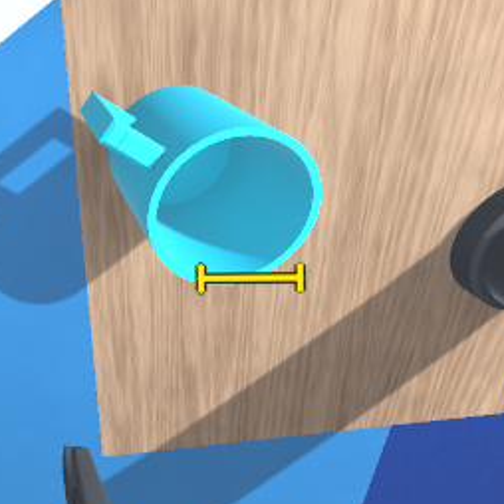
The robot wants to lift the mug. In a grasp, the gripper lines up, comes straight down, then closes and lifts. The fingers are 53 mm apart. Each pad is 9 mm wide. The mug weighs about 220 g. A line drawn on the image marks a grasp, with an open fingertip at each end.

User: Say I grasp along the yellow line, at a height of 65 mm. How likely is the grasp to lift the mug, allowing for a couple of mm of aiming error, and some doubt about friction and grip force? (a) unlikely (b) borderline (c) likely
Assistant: a
